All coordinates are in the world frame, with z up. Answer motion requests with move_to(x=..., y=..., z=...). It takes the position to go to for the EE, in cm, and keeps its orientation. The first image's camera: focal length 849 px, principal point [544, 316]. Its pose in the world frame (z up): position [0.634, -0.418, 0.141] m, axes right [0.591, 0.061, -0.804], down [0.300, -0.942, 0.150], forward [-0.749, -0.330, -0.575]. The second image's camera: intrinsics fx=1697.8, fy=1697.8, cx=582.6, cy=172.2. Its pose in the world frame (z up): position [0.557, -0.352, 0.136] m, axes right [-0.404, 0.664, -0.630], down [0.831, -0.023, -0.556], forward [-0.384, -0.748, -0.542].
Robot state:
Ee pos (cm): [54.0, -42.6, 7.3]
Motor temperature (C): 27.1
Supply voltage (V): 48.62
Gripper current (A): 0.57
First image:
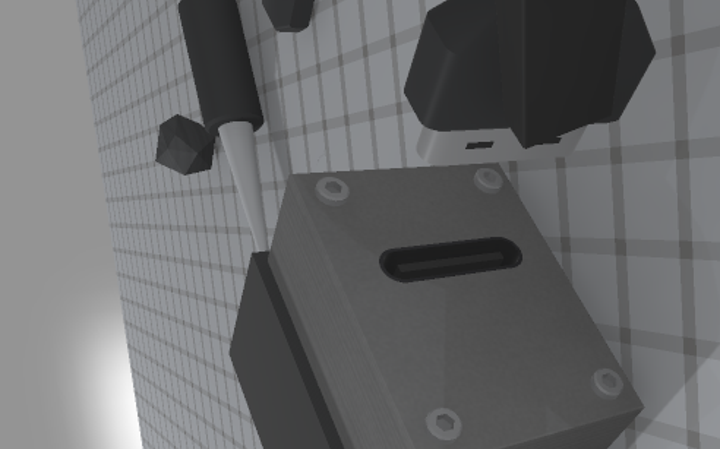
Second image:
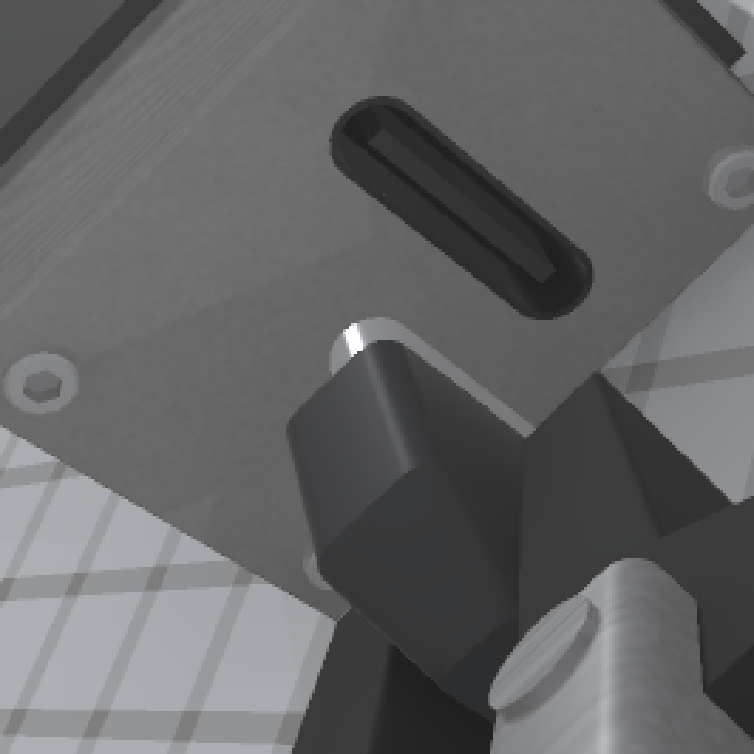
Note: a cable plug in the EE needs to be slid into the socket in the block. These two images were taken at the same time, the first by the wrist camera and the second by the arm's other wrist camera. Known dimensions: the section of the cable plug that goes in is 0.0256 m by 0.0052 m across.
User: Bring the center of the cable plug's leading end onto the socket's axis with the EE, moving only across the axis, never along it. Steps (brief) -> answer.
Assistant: Now at [54.0, -42.6, 7.3]
Move by [-0.3, 0.2, -0.5]
x: 54.0 - 0.3 = 53.7
y: -42.6 + 0.2 = -42.4
z: 7.3 - 0.5 = 6.8
=> move_to(x=53.7, y=-42.4, z=6.8)
